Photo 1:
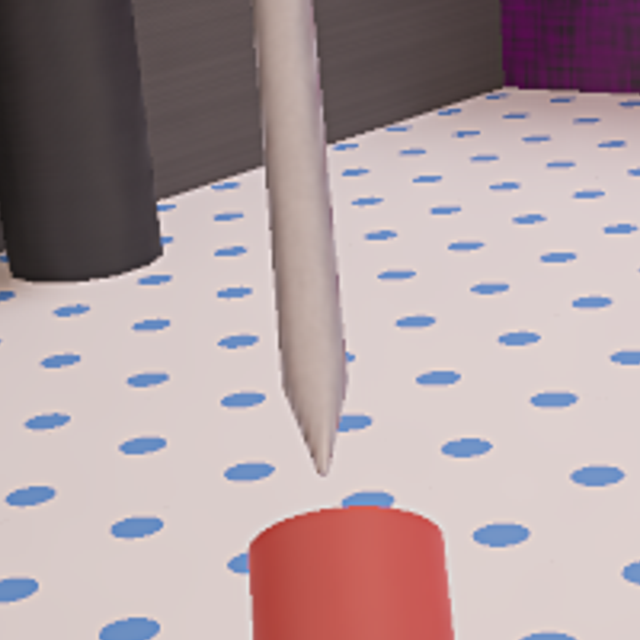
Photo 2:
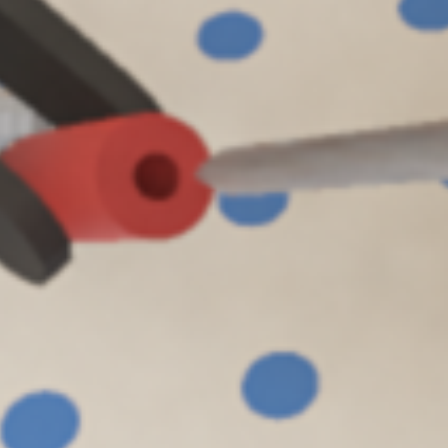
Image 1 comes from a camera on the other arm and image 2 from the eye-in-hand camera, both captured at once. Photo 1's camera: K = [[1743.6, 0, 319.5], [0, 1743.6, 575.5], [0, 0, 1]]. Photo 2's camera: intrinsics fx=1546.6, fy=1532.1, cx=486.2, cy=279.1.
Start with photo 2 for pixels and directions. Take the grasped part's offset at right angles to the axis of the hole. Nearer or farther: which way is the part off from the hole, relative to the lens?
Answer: Farther
